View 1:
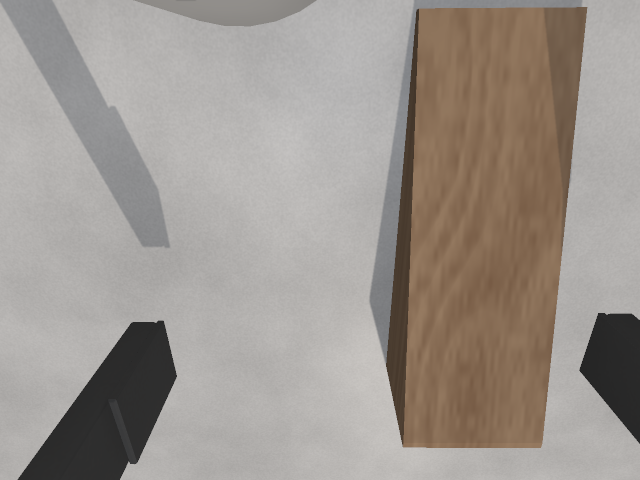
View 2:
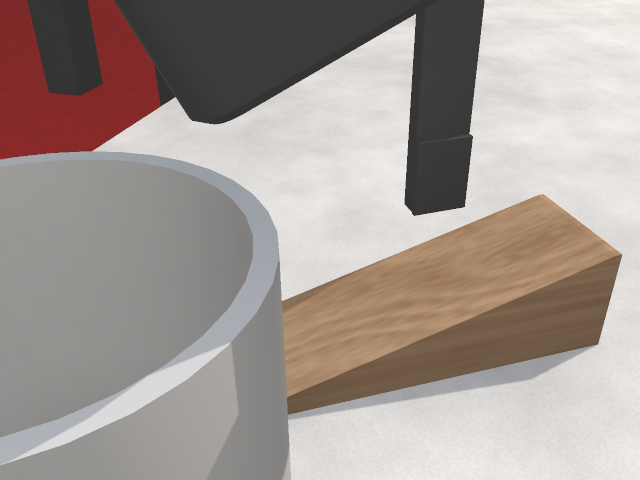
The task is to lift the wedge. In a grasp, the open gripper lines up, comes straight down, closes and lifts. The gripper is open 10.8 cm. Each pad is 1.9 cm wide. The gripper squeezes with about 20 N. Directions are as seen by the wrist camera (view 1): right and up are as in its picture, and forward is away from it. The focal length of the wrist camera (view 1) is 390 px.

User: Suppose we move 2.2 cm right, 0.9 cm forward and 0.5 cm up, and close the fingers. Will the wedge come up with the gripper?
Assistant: Yes.

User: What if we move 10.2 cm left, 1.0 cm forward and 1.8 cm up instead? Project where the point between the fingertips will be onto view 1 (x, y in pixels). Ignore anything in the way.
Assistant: (14, 271)

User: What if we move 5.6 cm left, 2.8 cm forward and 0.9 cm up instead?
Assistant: (194, 296)
